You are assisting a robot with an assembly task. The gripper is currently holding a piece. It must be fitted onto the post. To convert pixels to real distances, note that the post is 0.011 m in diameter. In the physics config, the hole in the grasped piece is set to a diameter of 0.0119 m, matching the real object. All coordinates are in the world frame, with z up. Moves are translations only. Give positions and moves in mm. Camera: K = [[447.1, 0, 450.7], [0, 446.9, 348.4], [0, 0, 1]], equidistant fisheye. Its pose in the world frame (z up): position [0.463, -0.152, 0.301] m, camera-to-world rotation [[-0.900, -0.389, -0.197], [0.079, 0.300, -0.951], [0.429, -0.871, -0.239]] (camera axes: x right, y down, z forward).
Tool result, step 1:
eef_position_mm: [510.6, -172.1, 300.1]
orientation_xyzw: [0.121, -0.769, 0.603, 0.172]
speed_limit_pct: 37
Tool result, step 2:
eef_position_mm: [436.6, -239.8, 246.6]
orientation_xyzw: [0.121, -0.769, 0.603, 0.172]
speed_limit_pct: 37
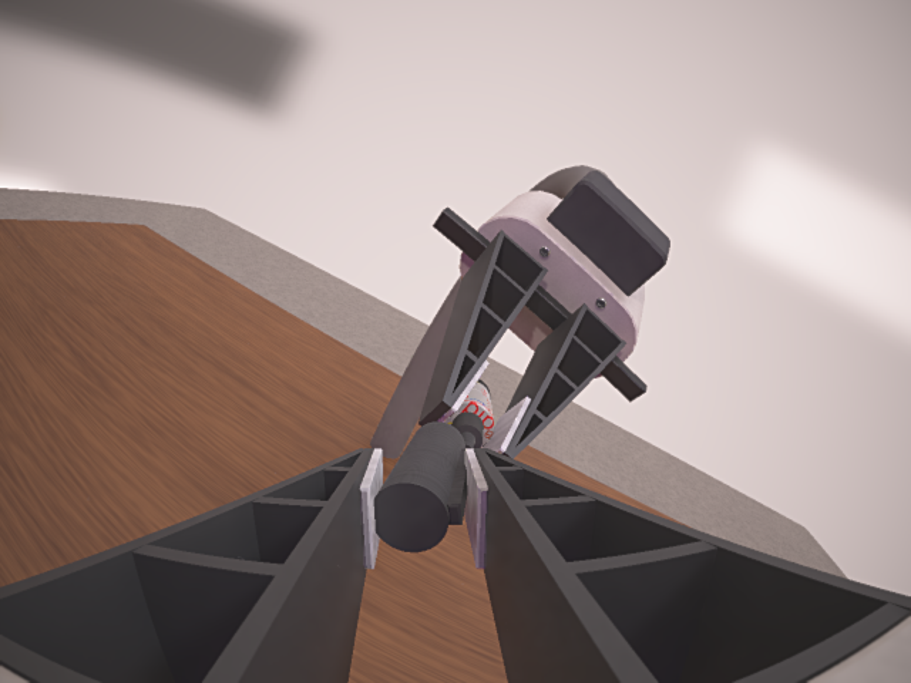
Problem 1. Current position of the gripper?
[436.6, -239.8, 246.6]
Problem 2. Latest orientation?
[0.121, -0.769, 0.603, 0.172]
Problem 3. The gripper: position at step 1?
[510.6, -172.1, 300.1]
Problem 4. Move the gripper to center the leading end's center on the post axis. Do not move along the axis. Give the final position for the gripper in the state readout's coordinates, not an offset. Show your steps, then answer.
Now at [436.6, -239.8, 246.6]
Move by [-7.5, 1.3, 1.8]
x: 436.6 - 7.5 = 429.1
y: -239.8 + 1.3 = -238.5
z: 246.6 + 1.8 = 248.4
Answer: [429.1, -238.5, 248.4]
